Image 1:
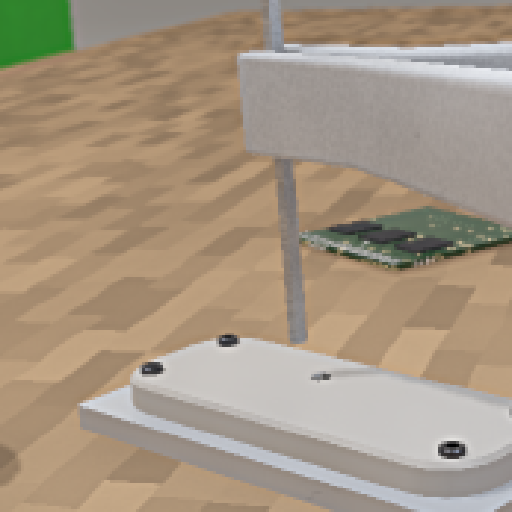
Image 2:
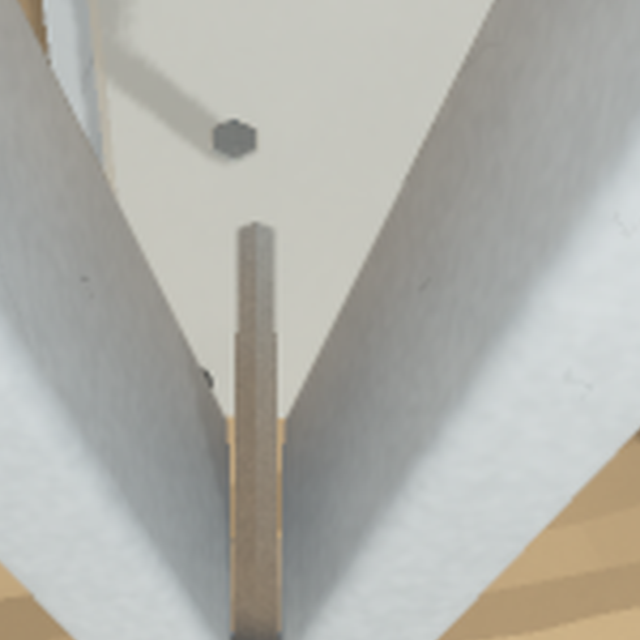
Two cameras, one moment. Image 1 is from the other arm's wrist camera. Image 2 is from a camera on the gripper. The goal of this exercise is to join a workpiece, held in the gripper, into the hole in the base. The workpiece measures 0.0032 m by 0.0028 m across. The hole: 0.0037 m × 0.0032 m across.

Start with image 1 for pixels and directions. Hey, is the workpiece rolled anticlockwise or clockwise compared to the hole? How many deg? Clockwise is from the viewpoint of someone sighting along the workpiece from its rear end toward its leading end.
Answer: 0.0°
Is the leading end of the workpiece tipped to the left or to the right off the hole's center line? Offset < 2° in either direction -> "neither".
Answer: neither
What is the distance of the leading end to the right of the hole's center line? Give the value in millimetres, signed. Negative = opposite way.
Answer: -3.4
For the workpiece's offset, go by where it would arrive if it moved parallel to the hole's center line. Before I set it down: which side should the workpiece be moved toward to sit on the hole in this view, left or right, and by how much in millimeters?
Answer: Right, 3.4 millimeters
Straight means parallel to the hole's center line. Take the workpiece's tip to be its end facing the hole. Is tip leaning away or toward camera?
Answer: away
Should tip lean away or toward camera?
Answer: toward
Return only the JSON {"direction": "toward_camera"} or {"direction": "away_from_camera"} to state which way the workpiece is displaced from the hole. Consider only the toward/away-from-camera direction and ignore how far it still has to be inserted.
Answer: {"direction": "away_from_camera"}
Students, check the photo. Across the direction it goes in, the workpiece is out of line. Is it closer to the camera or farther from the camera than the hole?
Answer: Farther
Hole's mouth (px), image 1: (320, 376)
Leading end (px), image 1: (298, 341)
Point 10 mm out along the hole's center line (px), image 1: (317, 319)
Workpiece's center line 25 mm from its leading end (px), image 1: (286, 196)
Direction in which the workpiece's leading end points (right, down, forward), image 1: [0.07, 0.94, 0.33]
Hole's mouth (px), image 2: (234, 141)
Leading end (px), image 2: (256, 235)
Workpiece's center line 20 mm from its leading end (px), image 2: (256, 460)
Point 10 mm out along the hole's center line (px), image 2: (228, 245)
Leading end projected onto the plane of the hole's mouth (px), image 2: (259, 173)
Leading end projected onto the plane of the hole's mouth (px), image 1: (300, 376)
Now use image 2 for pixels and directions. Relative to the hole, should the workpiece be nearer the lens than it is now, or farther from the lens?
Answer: Nearer
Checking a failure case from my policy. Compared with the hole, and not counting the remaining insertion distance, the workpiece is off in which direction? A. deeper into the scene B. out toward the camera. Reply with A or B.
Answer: A
